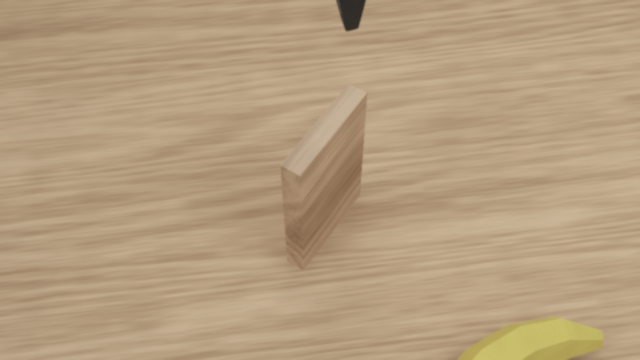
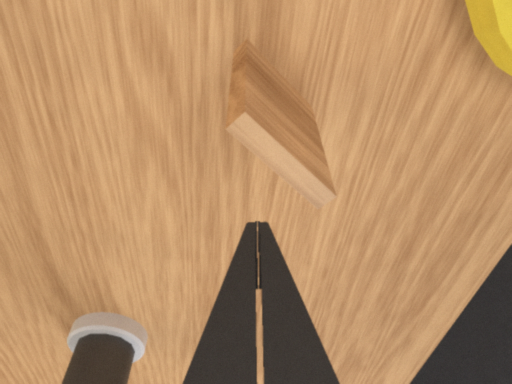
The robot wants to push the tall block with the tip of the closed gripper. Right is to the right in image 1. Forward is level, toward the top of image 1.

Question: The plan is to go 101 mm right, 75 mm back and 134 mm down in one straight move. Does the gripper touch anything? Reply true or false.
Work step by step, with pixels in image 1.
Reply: Path of the gripper's tip: (350, 26) to (519, 283)
Height above the table: 165 mm to 31 mm
Nothing is in the way.
Answer: false
